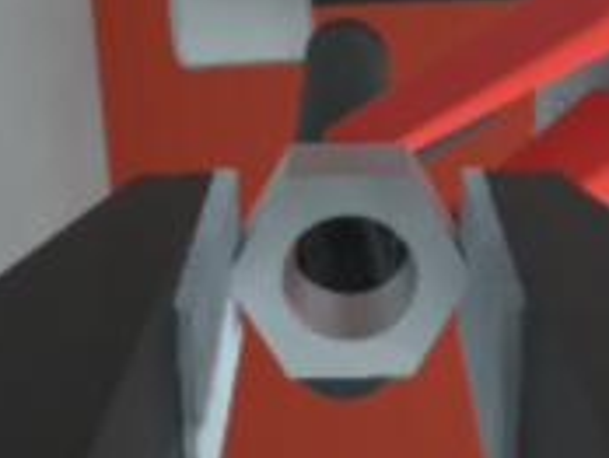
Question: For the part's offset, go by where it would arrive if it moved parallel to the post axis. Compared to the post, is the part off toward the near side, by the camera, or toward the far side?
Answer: Toward the near side, 12.3 mm.
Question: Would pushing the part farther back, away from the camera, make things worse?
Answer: No
